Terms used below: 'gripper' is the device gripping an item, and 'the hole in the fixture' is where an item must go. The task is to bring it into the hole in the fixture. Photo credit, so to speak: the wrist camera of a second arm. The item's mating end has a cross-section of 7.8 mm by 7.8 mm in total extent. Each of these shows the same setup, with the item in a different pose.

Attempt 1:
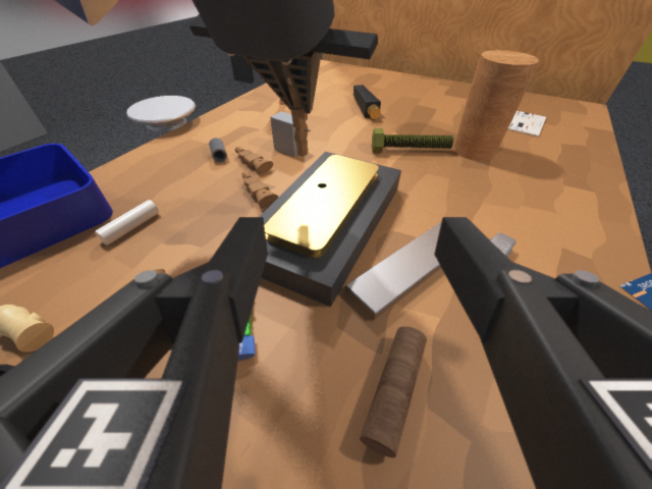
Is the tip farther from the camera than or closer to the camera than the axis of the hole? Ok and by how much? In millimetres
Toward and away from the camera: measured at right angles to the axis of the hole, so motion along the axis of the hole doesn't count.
7.9 mm closer

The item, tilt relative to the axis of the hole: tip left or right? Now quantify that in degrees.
1° right
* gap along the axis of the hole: 35.3 mm

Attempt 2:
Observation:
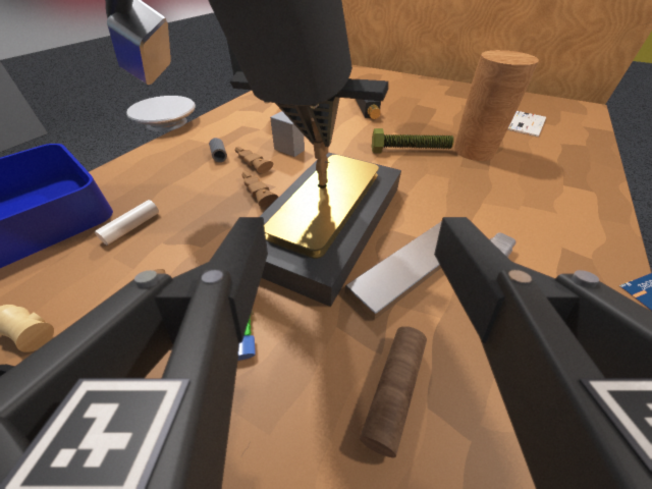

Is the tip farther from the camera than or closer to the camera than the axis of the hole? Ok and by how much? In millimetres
1.1 mm closer

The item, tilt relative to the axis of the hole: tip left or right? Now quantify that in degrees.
2° right
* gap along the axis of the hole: 3.3 mm

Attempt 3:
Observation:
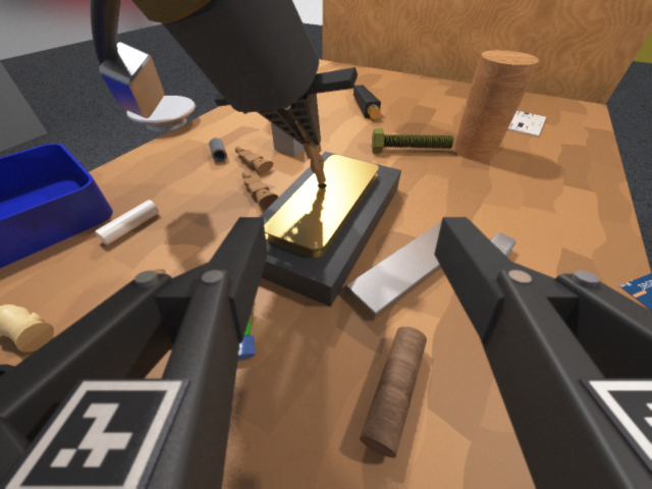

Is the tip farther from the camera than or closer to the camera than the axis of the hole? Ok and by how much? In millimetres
0.1 mm closer

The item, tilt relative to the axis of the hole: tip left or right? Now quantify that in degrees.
14° right
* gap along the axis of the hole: 3.9 mm

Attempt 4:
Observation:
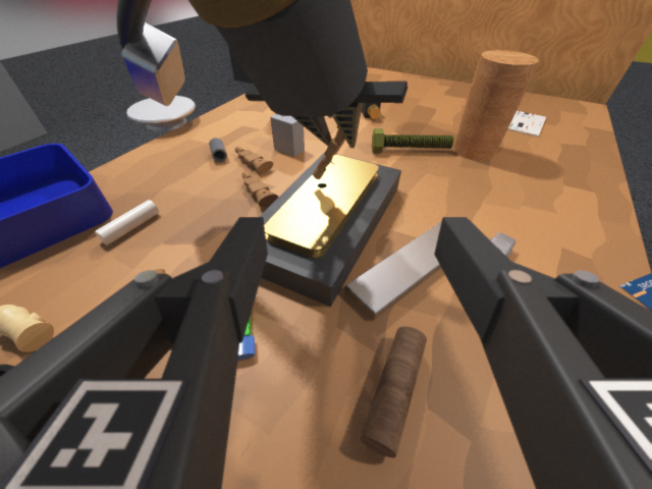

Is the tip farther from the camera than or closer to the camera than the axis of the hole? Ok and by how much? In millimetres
1.3 mm farther

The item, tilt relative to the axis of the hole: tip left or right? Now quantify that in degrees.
27° left
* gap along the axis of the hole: 8.0 mm

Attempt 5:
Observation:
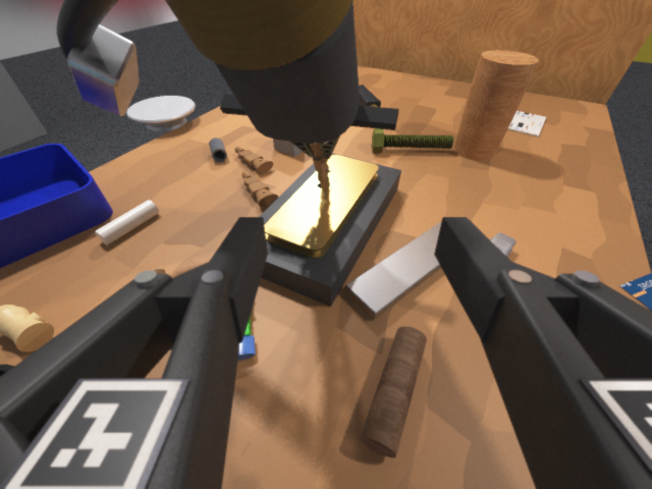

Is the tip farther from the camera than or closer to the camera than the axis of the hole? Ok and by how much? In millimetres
3.3 mm closer

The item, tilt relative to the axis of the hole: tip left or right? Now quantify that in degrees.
7° right
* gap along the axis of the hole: 1.2 mm

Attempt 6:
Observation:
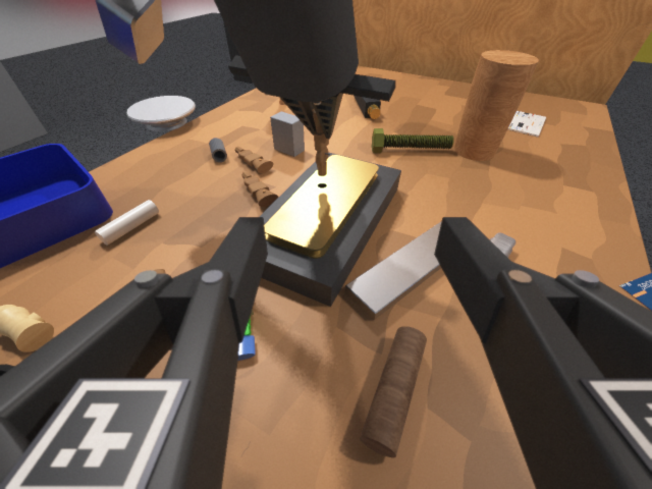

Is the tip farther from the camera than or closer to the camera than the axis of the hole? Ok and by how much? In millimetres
0.0 mm

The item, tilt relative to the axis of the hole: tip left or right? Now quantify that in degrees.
0°
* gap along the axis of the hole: 11.3 mm

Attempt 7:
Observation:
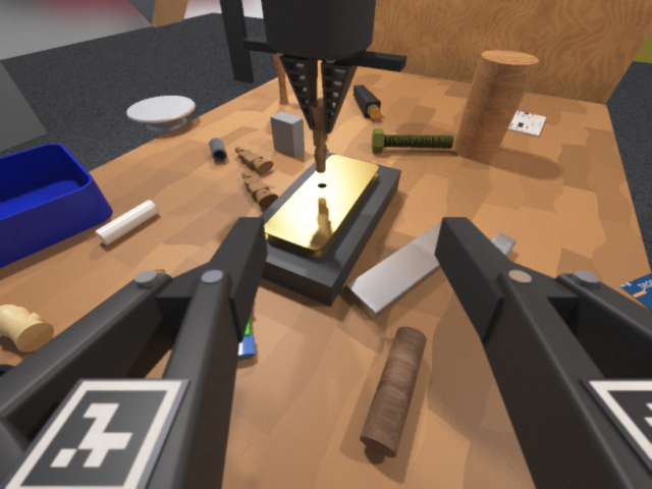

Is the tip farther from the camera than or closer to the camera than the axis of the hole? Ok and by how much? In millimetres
1.2 mm closer

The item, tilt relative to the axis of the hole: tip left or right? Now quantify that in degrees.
0°
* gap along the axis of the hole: 15.0 mm

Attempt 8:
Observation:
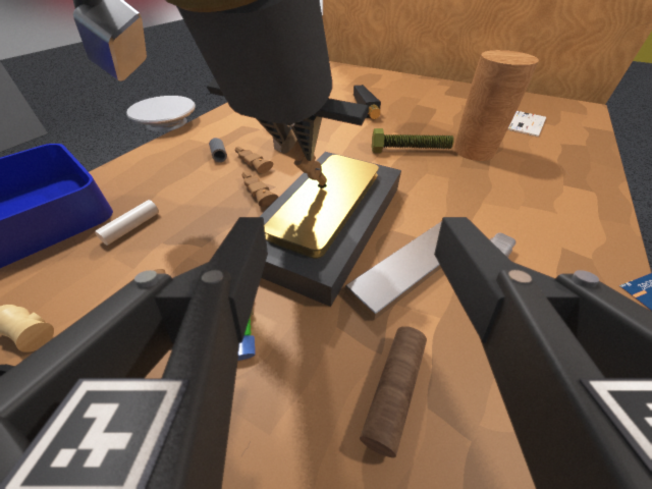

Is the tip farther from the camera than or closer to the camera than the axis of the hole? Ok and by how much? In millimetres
0.9 mm closer

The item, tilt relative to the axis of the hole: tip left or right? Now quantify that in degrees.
26° right
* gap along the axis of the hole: 5.0 mm
